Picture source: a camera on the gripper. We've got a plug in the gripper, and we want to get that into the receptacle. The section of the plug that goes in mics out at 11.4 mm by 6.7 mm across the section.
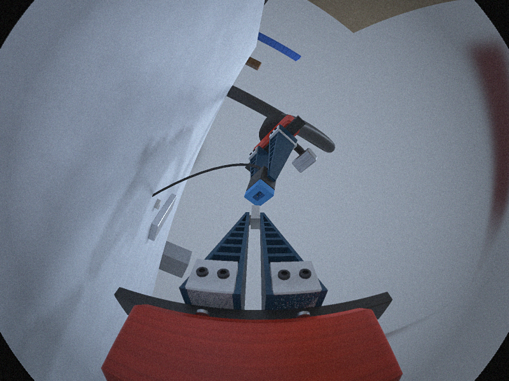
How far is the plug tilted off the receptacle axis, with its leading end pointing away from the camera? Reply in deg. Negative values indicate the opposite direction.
3

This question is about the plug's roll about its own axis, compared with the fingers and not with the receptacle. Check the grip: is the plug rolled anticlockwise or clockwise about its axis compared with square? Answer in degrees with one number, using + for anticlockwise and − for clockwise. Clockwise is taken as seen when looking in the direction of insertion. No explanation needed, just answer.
0

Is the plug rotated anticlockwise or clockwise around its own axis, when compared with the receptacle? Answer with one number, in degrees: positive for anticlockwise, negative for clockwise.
39

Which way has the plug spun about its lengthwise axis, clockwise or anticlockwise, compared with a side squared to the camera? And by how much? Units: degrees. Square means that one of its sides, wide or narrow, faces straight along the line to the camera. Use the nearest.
0°

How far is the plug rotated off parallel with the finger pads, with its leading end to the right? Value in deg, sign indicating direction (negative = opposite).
0
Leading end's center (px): (255, 209)
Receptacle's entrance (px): (258, 196)
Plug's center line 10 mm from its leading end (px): (255, 218)
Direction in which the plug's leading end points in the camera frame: [0.01, -0.62, 0.79]
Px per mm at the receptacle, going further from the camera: 0.8
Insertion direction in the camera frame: [0.19, -0.63, 0.76]
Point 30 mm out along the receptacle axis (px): (252, 219)
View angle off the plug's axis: 44°
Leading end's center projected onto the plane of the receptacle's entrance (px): (259, 193)
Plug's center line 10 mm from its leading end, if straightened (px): (253, 218)
